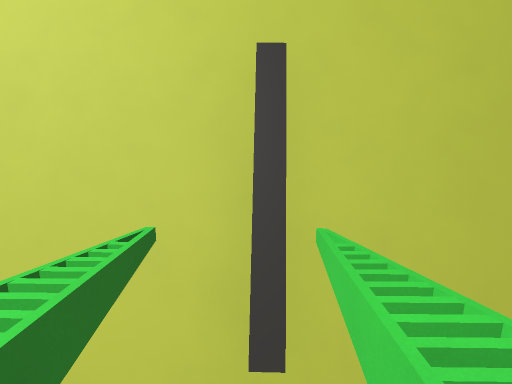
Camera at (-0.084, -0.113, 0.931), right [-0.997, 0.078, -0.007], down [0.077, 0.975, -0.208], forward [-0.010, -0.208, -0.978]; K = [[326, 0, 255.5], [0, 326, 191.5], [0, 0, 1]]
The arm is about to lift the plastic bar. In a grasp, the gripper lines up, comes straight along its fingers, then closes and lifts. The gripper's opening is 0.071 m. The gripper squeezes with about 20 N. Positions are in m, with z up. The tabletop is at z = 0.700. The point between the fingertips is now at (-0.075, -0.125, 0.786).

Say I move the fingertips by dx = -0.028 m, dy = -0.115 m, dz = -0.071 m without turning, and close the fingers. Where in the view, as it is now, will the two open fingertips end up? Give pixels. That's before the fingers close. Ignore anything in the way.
(222, 80) and (319, 80)

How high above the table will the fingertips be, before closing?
0.016 m

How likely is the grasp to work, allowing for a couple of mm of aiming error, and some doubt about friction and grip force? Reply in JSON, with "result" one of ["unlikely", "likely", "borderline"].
{"result": "likely"}

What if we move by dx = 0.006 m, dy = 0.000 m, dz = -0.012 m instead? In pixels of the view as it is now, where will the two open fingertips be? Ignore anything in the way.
(150, 236) and (298, 237)

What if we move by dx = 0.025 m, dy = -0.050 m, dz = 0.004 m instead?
(98, 128) and (251, 129)

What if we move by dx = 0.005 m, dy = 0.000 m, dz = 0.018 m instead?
(129, 229) and (312, 230)

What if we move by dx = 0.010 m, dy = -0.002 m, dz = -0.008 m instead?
(141, 233) and (292, 234)
